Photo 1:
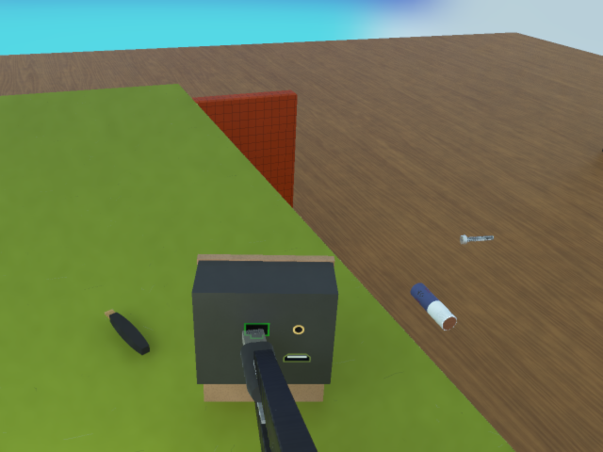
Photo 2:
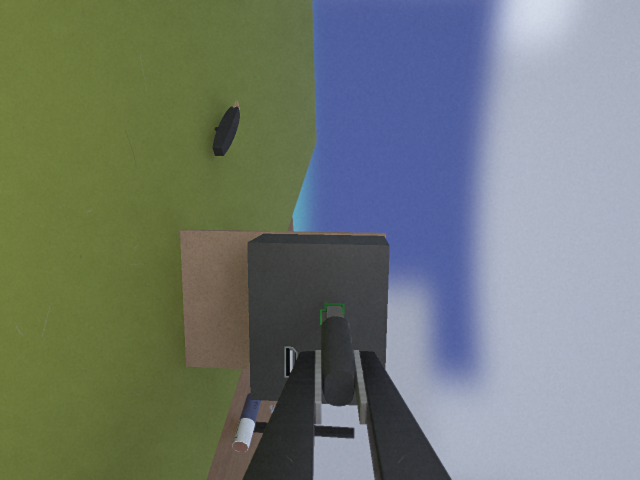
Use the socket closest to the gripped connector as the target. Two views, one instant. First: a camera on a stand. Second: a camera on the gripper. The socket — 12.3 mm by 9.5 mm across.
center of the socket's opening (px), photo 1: [256, 329]
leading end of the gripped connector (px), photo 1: [252, 334]
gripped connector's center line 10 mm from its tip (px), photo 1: [255, 345]
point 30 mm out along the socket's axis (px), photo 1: [255, 366]
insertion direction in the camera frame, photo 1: [-0.04, -0.48, 0.87]
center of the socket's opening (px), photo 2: [334, 317]
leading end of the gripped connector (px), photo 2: [334, 316]
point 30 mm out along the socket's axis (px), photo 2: [330, 343]
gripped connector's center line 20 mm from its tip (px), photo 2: [335, 340]
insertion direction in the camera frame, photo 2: [0.09, -0.14, 0.99]
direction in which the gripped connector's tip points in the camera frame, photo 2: [0.00, -0.31, 0.95]
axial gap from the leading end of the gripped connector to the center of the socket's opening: 4.6 mm
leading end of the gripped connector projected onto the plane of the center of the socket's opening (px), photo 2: [334, 313]
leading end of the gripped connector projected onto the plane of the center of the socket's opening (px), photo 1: [253, 329]
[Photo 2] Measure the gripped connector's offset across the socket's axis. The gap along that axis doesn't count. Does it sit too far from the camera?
No.
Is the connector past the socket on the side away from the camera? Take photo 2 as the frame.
No
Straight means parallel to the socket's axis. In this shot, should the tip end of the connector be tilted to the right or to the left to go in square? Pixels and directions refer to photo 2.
It should be tilted to the right.
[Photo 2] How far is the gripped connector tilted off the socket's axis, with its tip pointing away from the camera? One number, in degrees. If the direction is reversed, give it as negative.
-9
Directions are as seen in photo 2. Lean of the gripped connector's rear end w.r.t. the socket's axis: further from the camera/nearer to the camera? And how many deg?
9° further
